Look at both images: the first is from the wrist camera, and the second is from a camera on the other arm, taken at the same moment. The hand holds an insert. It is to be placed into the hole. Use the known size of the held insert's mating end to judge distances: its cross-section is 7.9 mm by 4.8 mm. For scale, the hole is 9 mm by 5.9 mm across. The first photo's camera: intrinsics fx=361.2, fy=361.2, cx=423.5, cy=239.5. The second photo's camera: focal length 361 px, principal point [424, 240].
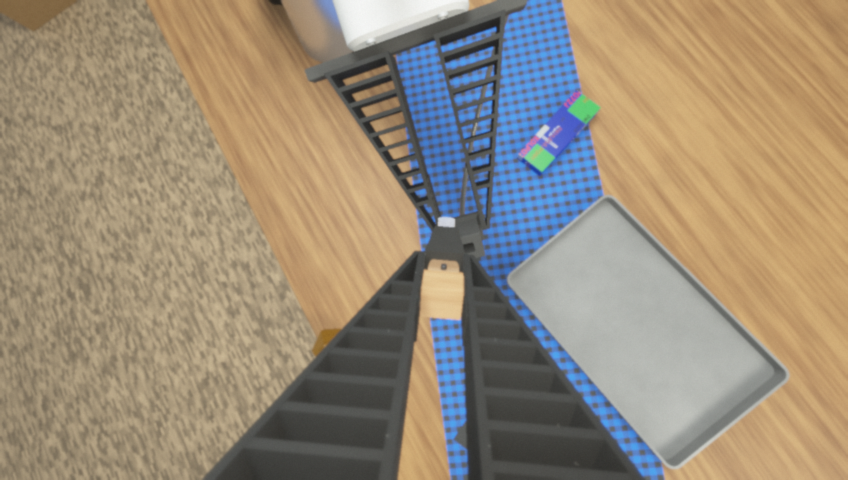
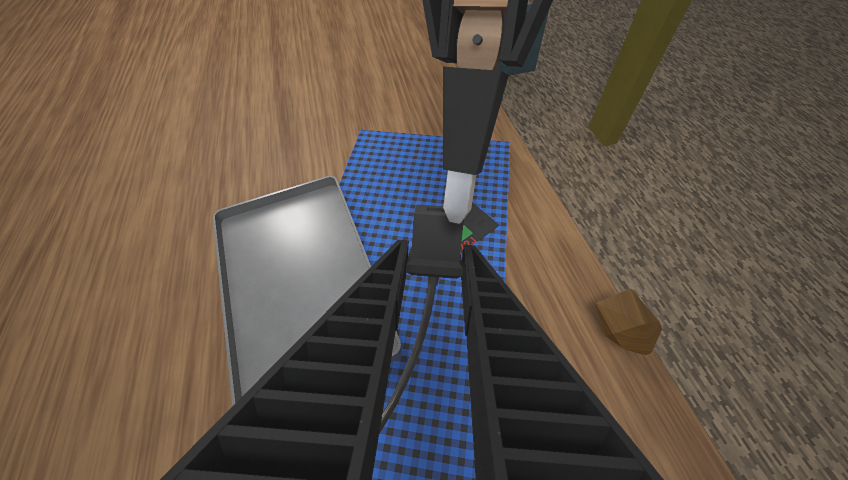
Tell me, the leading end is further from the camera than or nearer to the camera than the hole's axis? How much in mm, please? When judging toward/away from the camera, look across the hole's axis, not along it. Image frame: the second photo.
nearer, 20 mm

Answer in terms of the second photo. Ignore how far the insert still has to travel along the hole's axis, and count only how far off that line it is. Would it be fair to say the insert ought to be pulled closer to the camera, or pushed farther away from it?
pushed

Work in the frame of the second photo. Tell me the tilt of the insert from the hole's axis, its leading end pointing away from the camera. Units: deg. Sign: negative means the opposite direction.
3

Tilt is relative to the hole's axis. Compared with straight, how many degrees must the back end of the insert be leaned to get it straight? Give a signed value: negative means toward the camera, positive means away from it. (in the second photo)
+3°

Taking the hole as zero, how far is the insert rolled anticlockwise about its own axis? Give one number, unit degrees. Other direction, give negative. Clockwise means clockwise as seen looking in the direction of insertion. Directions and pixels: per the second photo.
-20

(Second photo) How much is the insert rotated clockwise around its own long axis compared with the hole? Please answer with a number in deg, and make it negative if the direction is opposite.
20
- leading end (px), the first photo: [446, 219]
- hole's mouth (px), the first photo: [466, 248]
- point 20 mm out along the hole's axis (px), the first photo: [469, 270]
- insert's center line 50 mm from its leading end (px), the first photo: [443, 273]
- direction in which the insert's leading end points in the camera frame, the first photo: [0.08, -0.46, 0.89]
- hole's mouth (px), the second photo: [438, 209]
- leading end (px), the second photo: [455, 221]
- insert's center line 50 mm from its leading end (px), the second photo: [480, 44]
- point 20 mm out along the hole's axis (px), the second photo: [443, 154]
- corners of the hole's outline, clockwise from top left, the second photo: [427, 207], [450, 208], [451, 212], [426, 210]
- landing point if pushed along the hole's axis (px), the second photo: [455, 224]
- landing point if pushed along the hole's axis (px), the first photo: [446, 218]
